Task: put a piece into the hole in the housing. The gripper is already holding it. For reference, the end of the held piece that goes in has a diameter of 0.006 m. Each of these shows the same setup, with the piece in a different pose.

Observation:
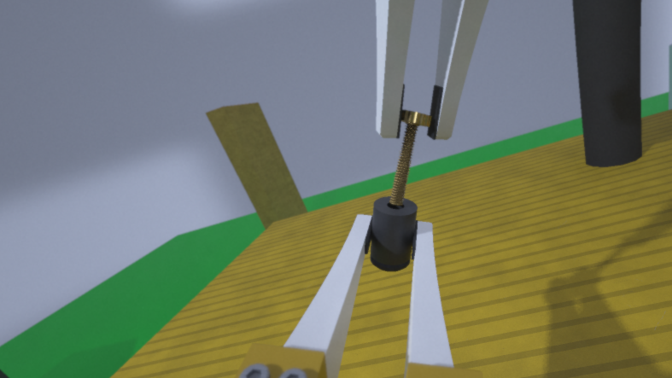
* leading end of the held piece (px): (395, 203)
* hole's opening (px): (395, 205)

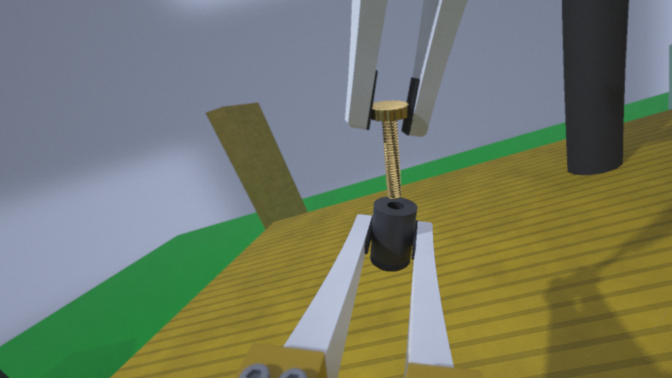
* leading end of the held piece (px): (394, 196)
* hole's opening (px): (395, 205)

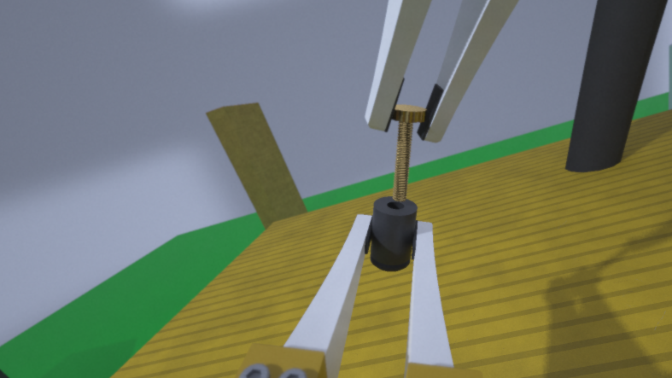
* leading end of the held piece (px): (399, 199)
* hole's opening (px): (395, 205)

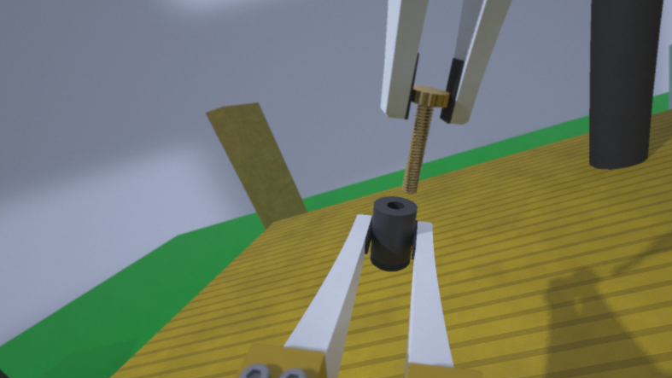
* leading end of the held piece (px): (409, 191)
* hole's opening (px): (395, 205)

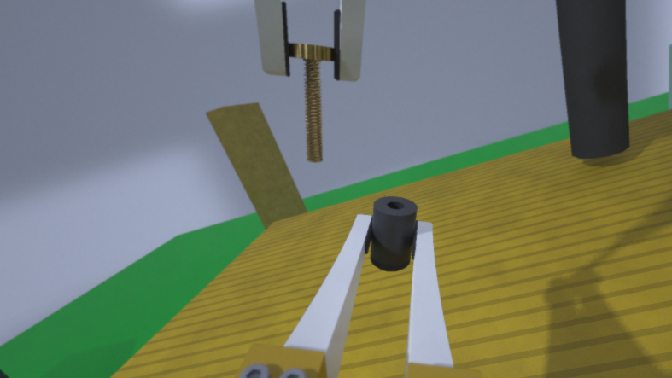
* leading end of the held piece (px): (314, 160)
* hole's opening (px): (395, 205)

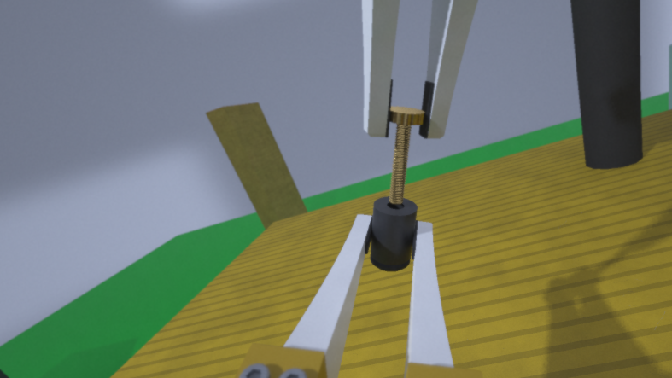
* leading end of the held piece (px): (396, 201)
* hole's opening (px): (395, 205)

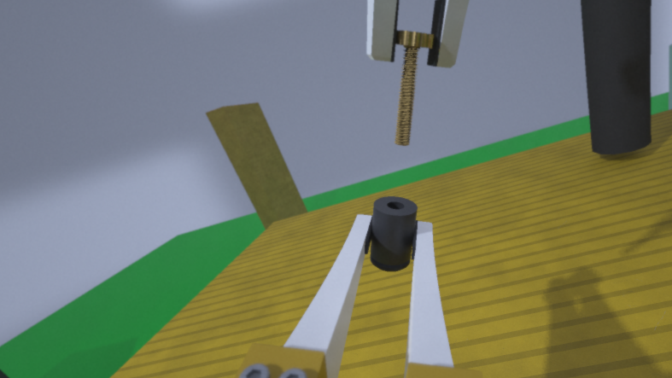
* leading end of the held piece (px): (401, 143)
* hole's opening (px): (395, 205)
